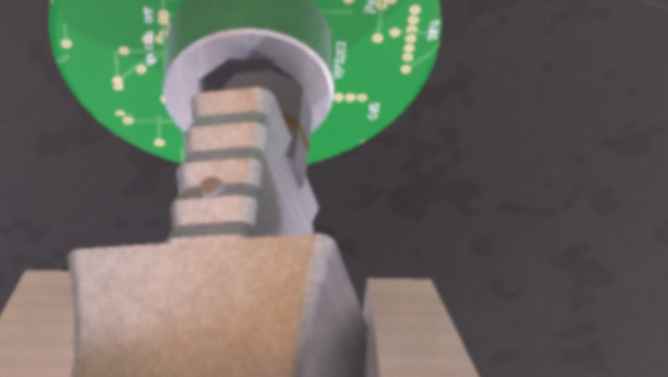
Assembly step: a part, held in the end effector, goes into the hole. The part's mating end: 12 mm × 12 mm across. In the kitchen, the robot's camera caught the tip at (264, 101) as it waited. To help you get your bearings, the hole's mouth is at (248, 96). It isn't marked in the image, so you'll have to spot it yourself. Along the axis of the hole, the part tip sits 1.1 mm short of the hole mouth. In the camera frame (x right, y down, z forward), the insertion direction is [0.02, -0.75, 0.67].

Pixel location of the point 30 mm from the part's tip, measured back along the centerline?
(237, 293)
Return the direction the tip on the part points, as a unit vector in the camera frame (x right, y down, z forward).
[0.12, -0.81, 0.58]
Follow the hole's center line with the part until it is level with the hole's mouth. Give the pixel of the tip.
(264, 95)
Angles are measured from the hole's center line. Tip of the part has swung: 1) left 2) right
2
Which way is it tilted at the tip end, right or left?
right
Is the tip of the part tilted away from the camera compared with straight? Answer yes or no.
no
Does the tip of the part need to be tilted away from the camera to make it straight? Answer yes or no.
yes
